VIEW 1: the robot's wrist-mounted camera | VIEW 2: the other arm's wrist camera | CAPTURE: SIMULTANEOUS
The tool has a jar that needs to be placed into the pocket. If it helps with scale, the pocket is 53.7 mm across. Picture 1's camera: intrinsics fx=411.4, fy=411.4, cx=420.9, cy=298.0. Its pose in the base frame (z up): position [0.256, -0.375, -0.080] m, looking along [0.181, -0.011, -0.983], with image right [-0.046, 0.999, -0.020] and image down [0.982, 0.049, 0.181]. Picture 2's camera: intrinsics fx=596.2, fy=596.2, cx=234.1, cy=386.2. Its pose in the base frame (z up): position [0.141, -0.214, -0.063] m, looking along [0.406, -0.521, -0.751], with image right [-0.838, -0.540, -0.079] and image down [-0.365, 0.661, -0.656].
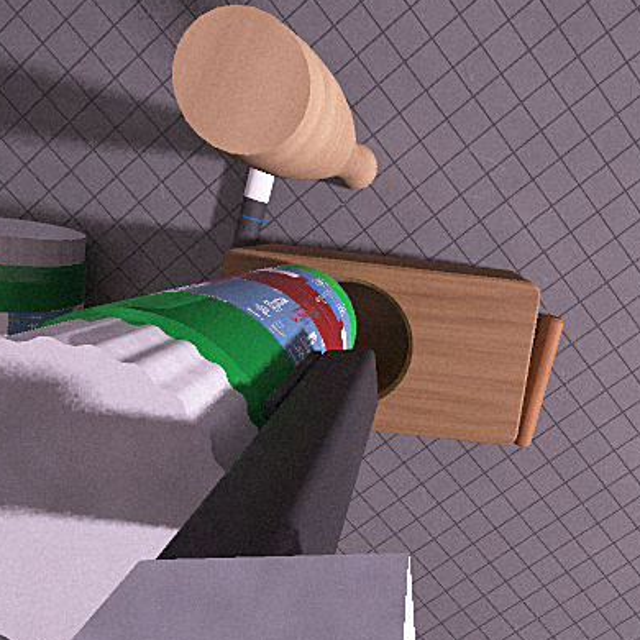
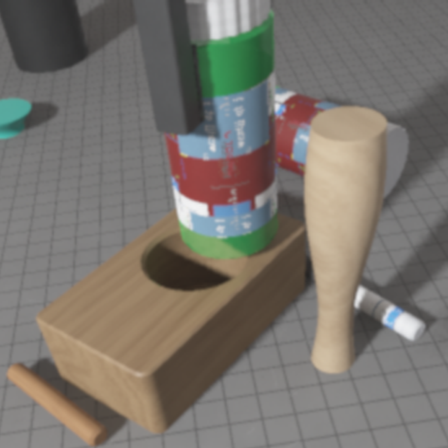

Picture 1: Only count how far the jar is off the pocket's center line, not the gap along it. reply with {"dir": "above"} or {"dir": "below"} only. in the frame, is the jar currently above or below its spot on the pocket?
{"dir": "above"}
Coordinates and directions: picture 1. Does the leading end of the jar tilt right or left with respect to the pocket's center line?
Left
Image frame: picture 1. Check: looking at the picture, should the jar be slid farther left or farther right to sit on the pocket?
Farther right
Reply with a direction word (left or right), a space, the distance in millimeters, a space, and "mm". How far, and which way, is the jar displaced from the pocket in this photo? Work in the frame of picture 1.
left 18.9 mm
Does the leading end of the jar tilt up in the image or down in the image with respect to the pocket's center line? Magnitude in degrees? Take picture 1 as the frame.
Down, 2°
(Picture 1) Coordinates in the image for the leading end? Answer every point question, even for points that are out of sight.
(295, 324)
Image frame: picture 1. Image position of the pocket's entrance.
(345, 344)
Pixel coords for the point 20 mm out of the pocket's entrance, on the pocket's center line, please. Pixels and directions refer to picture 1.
(334, 359)
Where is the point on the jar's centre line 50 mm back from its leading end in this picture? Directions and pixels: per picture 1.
(245, 362)
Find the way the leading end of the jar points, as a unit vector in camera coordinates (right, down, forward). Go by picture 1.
[-0.01, -0.15, 0.99]
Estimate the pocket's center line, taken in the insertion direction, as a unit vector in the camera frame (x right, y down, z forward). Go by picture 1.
[0.02, -0.18, 0.98]
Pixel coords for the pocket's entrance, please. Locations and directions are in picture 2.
(195, 255)
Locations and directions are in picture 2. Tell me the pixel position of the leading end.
(229, 230)
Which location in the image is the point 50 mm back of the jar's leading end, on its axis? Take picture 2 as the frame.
(221, 140)
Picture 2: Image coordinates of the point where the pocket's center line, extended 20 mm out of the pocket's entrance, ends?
(190, 221)
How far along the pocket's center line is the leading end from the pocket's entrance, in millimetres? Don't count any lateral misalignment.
5.6 mm
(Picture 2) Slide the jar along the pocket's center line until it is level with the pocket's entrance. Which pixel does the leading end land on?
(230, 239)
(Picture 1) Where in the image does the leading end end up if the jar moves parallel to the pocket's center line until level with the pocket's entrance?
(300, 321)
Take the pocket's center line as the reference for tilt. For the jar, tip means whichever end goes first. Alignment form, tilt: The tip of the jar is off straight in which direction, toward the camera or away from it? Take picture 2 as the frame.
The tip is off straight by 2° away from the camera.
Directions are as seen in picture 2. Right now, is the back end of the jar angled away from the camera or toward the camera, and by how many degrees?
Toward the camera, 2 degrees
